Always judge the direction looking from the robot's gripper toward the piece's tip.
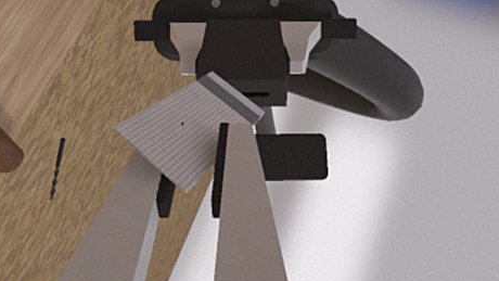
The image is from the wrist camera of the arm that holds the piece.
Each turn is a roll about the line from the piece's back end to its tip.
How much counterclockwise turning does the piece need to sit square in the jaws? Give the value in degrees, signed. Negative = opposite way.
32
